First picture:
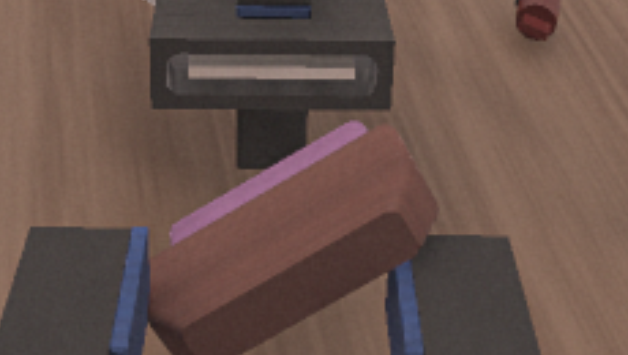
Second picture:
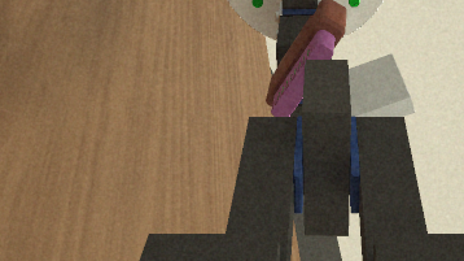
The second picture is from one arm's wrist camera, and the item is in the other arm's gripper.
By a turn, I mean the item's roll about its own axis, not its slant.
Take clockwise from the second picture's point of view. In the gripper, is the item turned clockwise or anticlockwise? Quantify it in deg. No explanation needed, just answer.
clockwise, 31 degrees
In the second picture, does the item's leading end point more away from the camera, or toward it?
toward
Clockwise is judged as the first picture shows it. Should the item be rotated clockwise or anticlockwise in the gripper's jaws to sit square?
clockwise
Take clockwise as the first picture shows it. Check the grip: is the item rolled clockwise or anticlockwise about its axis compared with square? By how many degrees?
anticlockwise, 31 degrees
